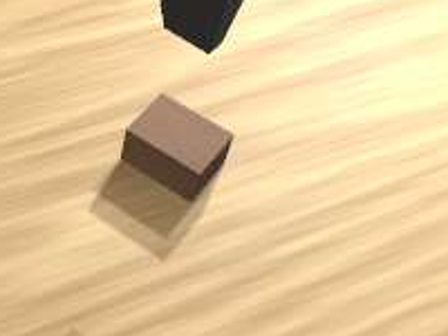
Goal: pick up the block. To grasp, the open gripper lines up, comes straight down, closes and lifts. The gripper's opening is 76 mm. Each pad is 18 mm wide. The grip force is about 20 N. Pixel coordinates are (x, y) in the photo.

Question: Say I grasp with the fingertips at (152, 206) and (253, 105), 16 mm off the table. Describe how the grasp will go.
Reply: It's held firmly, and lifts cleanly.
